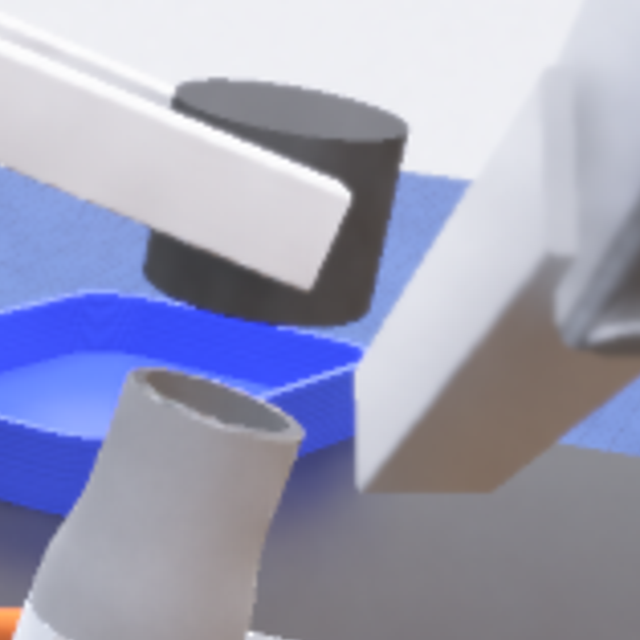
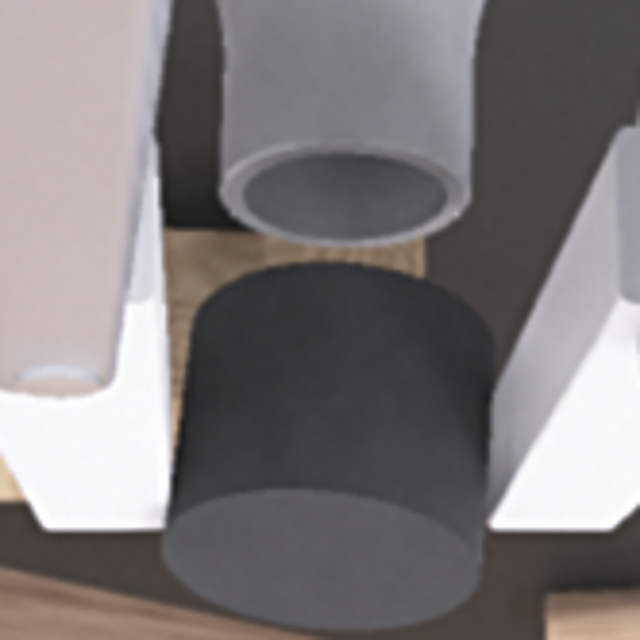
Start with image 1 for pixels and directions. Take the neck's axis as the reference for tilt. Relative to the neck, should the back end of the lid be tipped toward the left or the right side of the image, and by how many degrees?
Toward the right side, 9 degrees
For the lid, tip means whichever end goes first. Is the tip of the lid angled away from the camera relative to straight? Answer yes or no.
yes
